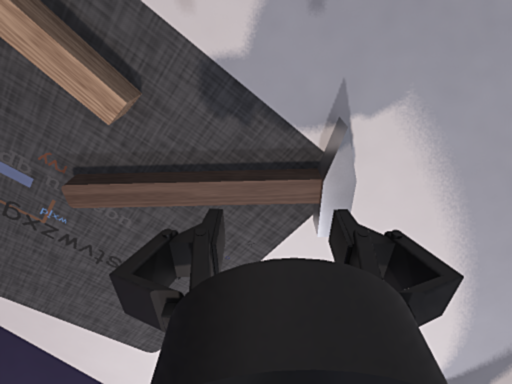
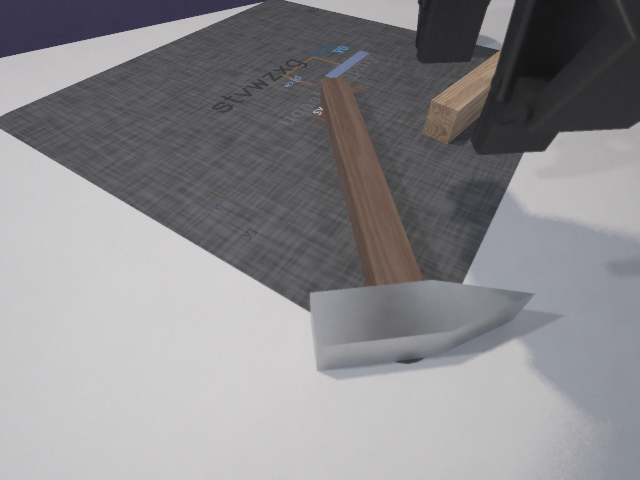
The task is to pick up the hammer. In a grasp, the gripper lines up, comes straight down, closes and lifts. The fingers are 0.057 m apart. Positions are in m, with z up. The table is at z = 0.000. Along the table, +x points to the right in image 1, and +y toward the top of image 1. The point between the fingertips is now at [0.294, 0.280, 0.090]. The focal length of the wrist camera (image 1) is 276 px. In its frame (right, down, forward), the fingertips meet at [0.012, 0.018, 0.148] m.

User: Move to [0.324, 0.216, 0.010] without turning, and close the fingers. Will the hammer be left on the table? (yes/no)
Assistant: yes
